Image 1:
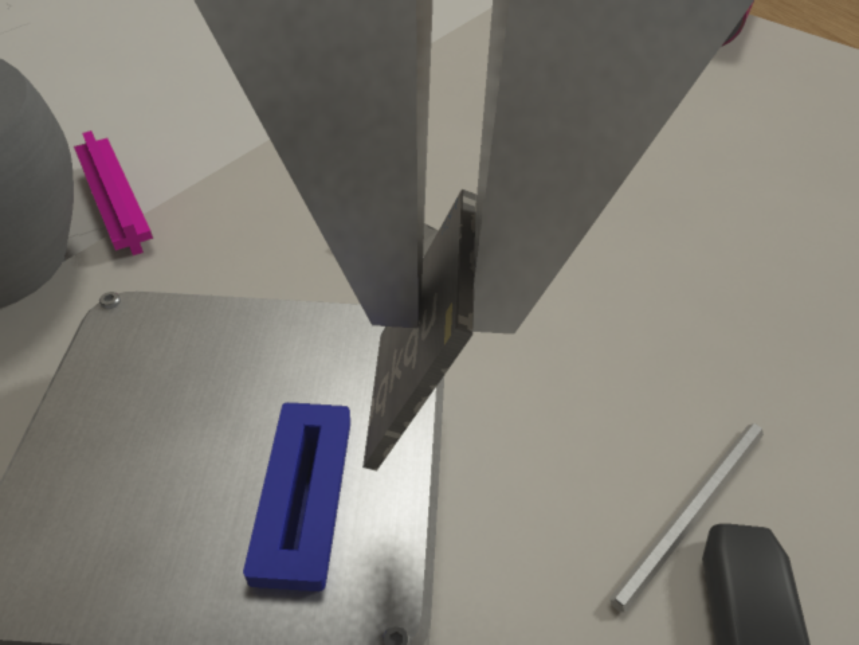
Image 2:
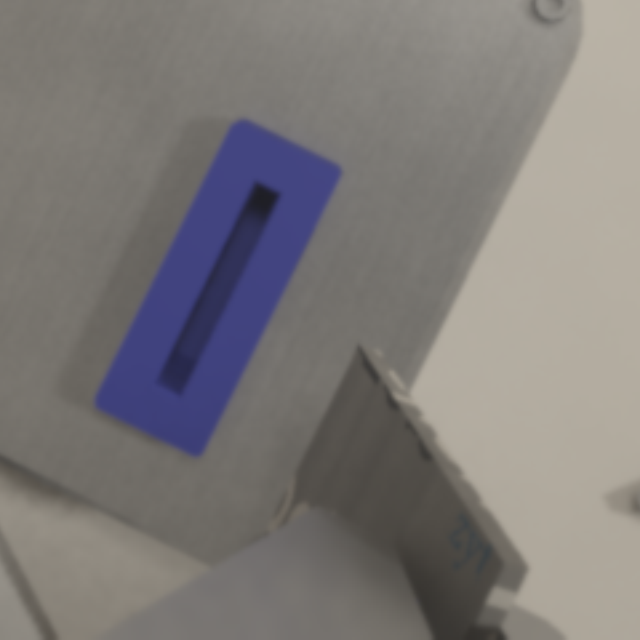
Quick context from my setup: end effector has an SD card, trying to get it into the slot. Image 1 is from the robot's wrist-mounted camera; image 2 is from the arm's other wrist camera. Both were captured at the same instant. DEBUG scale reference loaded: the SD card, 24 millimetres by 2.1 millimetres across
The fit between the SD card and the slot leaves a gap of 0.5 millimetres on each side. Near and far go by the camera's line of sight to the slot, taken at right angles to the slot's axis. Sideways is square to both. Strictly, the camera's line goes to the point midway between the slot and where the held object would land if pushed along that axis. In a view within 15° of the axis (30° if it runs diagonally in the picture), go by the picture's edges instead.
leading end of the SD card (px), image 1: x=378, y=399
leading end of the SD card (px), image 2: x=306, y=472
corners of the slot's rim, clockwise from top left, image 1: x=304, y=425, x=320, y=426, x=297, y=549, x=278, y=548
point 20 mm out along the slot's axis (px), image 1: x=287, y=421
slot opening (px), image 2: x=216, y=289
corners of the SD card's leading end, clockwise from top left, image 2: x=358, y=343, x=379, y=350, x=254, y=602, x=232, y=596
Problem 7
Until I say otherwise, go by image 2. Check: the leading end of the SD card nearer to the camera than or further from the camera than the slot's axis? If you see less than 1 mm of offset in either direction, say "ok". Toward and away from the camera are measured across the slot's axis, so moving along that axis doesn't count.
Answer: further
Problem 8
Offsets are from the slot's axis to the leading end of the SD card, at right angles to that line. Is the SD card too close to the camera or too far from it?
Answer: Too far
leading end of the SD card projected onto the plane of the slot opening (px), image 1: x=382, y=499
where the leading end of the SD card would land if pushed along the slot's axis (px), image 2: x=330, y=367
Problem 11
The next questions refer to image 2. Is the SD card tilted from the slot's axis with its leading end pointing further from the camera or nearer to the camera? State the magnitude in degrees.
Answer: nearer, 1 degree
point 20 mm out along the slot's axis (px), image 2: x=182, y=338
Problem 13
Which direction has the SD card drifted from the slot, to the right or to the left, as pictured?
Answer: It has drifted to the right.
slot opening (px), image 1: x=300, y=483
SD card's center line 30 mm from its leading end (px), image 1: x=460, y=265
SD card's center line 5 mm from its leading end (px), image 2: x=320, y=504
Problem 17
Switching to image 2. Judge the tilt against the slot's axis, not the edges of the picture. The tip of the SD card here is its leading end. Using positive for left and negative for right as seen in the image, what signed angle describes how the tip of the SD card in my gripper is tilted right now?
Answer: 21°
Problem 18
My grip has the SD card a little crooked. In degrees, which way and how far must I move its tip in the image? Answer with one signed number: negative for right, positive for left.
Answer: -21°
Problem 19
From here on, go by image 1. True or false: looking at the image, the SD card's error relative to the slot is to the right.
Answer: True
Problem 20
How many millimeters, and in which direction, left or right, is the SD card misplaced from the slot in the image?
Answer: 14.1 mm, right
